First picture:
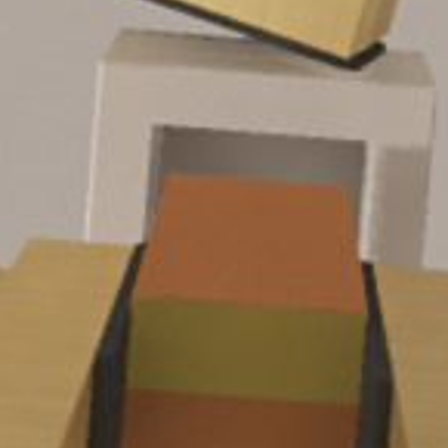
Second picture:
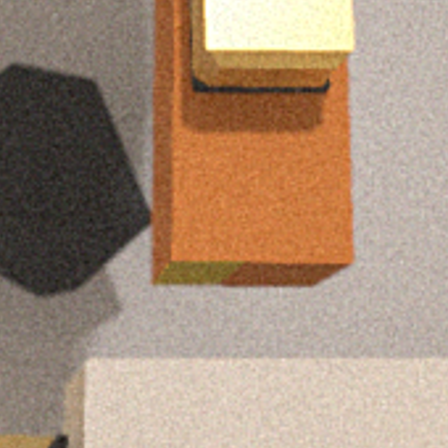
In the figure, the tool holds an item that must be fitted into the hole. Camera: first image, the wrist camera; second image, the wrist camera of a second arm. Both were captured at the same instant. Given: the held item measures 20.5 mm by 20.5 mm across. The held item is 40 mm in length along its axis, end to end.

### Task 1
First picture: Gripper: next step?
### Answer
It's lined up and straight, so guide it straight in.
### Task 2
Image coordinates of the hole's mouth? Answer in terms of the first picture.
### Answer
(254, 244)
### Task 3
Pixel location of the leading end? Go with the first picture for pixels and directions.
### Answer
(252, 270)
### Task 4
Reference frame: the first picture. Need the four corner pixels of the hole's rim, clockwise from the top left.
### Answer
(151, 123), (375, 141), (357, 365), (133, 348)
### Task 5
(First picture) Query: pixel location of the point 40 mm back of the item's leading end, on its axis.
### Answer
(240, 419)
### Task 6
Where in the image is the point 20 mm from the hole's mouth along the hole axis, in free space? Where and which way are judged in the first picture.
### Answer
(250, 302)
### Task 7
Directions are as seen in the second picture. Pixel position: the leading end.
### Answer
(247, 275)
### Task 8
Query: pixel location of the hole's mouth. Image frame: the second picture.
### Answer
(253, 372)
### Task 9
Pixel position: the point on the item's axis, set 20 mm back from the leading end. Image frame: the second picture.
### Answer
(246, 111)
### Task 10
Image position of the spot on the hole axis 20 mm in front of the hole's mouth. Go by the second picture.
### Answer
(251, 201)
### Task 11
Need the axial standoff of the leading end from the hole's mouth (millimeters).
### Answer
11.1 mm
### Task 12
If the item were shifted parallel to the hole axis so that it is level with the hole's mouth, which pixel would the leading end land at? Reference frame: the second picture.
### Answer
(248, 372)
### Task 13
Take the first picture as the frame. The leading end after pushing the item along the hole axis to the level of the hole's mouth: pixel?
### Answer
(254, 240)
